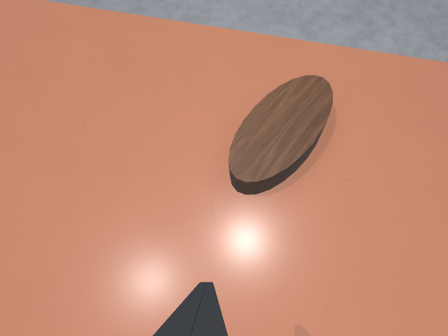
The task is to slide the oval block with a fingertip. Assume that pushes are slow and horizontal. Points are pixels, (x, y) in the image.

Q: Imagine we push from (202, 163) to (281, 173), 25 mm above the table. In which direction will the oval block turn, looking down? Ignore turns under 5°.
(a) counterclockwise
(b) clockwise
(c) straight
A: a
